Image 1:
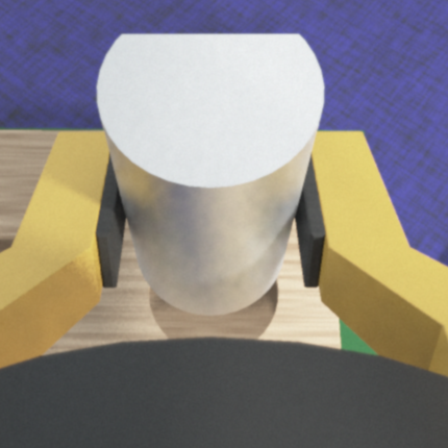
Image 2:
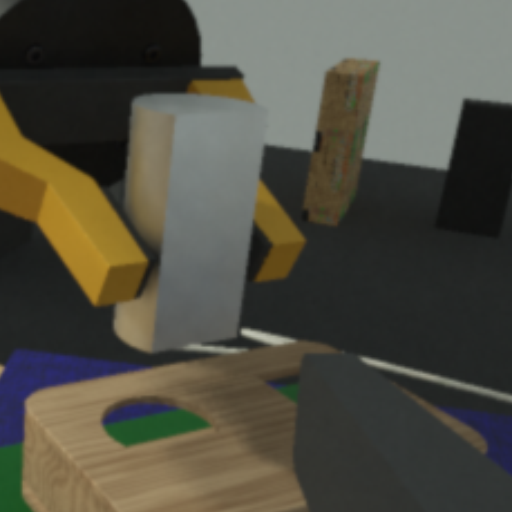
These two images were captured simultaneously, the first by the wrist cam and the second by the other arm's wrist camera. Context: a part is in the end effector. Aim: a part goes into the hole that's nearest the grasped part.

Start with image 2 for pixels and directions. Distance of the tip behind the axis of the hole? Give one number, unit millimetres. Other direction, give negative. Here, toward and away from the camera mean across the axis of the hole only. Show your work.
Image 2: tip at (175, 330), hole at (159, 424)
Image 1: tip at (210, 241), hole at (213, 289)
Let g be the gap along the axis, d the offset away from image 2's camera, and s the offset to the right in image 2
s ≈ 1.2 mm
In image 2 it looks 22.2 mm out along the axis: 0.87 g + 0.49 d = 22.2
In image 1 it looks 9.0 mm out along the axis: 0.31 g - 0.77 d + 0.55 s = 9.0
Solving: g = 25.8 mm, d = -0.5 mm
Final answer: -0.5
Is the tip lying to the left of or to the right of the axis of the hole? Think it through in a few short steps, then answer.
Tip at (175, 330), hole at (159, 424)
Gap along the axis ≈ 25.8 mm
Pushed straight in, it lands at (164, 425)
Its miss has a component of 4.8 px to the right
Scale that way ≈ 4.07 px/mm
Offset = 4.8 / 4.07 = 1.2 mm
Final answer: Right
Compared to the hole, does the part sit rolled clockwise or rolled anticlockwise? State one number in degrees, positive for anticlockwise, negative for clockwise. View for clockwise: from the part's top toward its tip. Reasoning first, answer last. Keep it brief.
Across its tip, its midline runs from (122, 340) to (224, 322)
Matched to the hole, that would run from (122, 339) to (224, 322)
So it's rolled about 1° anticlockwise
Final answer: +1
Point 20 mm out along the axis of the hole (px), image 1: (213, 257)
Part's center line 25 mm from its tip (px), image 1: (210, 183)
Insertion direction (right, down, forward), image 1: [0.00, 0.48, 0.88]
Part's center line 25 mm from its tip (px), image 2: (186, 229)
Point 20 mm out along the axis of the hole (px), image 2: (167, 351)
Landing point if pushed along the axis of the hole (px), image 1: (210, 285)
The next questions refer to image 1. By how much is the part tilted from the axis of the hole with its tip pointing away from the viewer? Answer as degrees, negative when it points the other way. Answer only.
0
